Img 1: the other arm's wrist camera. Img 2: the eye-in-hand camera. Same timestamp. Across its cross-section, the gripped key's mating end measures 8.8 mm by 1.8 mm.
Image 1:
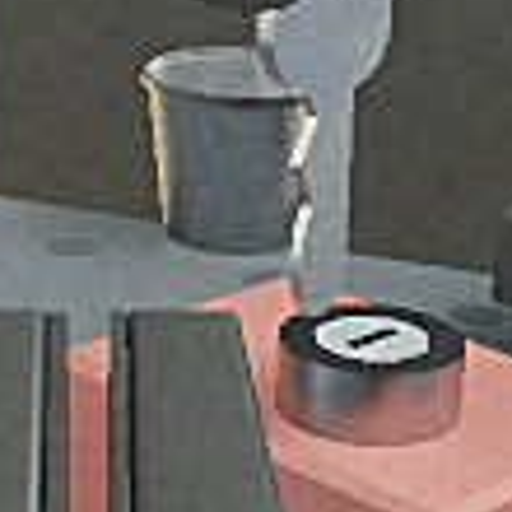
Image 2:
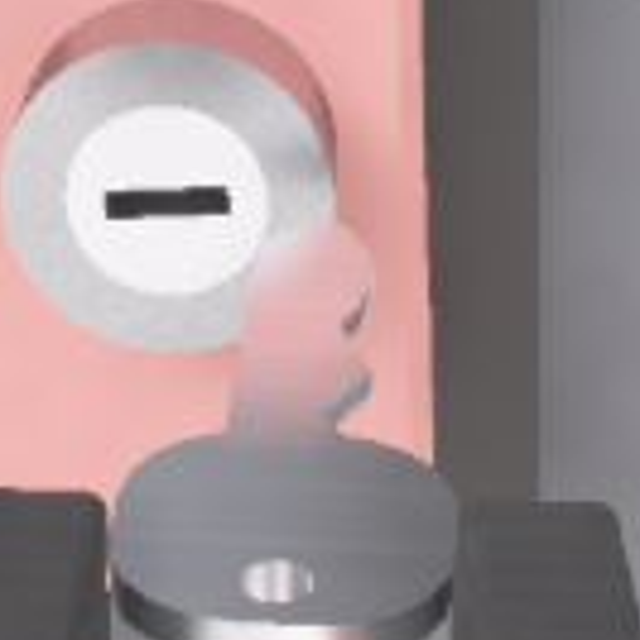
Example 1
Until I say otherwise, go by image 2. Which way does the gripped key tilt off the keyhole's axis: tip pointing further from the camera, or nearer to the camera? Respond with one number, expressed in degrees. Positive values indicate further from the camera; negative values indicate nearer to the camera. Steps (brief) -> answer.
Tip at (324, 236)
30 mm back along its center line: (294, 463)
If it were straight, that would be at (310, 441)
The difference has a component of 24.3 px further from the camera
At about 14.52 px/mm, that's 24.3 / 14.52 = 1.7 mm
Its rear end leans asin(1.7 / 30) = 3° that way, so its tip points nearer to the camera
So: -3
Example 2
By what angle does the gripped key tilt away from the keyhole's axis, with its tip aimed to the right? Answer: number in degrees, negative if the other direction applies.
1
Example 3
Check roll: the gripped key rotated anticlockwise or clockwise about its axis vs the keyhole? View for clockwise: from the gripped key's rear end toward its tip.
Clockwise
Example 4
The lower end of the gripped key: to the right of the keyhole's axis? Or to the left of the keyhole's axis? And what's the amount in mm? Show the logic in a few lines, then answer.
Tip at (324, 236), keyhole at (166, 202)
Gap along the axis ≈ 6.4 mm
Pushed straight in, it lands at (326, 200)
Its miss has a component of 158.1 px to the right
Scale that way ≈ 13.76 px/mm
Offset = 158.1 / 13.76 = 11.5 mm
So: Right, 11.5 mm
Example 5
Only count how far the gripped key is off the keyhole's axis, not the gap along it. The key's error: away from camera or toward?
Toward the camera.
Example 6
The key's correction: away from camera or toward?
Away from the camera.
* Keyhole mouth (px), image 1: (371, 338)
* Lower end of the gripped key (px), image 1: (313, 313)
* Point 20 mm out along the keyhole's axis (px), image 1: (382, 192)
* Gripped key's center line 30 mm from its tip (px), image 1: (323, 80)
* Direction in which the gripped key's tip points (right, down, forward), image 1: [-0.01, 0.96, 0.28]
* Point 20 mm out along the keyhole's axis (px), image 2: (141, 323)
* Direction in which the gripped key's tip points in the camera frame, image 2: [0.07, -0.60, 0.80]
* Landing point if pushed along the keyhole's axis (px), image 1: (310, 360)
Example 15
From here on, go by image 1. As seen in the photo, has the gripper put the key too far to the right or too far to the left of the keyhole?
It has put it too far to the left.
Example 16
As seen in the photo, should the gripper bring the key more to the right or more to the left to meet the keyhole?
It should bring it more to the right.
